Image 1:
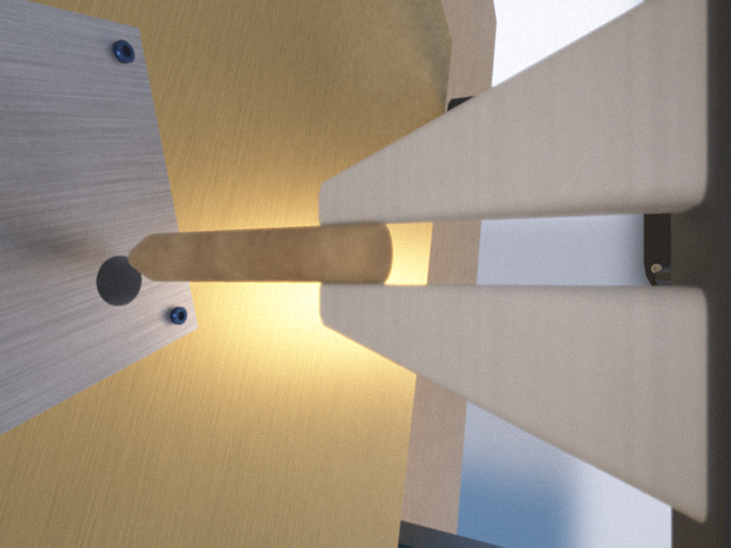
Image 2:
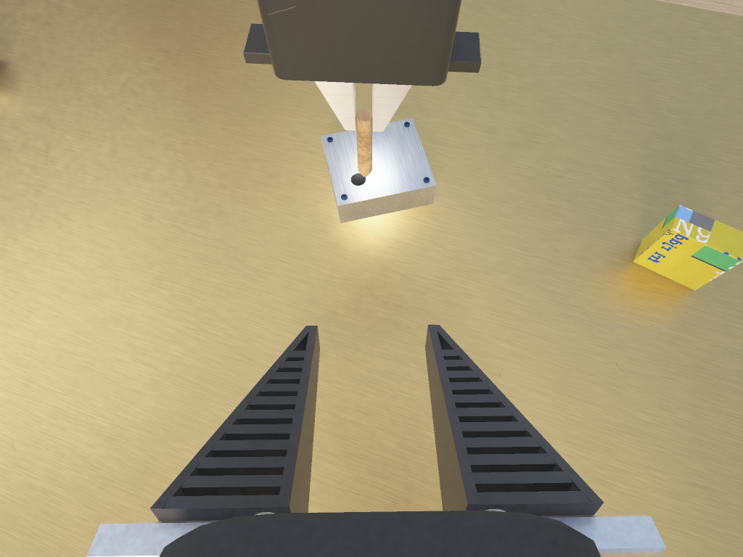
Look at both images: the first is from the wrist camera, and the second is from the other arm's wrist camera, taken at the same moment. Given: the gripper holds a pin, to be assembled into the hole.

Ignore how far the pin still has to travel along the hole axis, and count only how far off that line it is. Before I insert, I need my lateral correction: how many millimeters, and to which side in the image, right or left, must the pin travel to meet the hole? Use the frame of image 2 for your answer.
5 mm, left

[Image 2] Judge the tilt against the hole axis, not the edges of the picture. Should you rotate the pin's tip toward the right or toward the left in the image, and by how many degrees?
Toward the right, 1.7°

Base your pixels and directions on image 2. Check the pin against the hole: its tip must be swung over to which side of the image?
Right

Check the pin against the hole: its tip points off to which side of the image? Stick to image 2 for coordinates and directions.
Left
